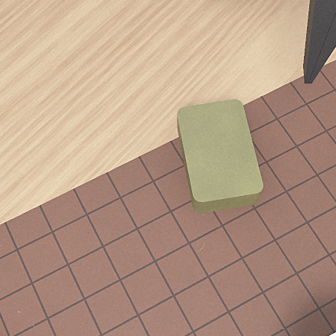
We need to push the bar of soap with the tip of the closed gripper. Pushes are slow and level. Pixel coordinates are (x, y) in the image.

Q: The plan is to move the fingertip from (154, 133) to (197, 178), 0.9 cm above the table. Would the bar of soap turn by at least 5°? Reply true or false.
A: true
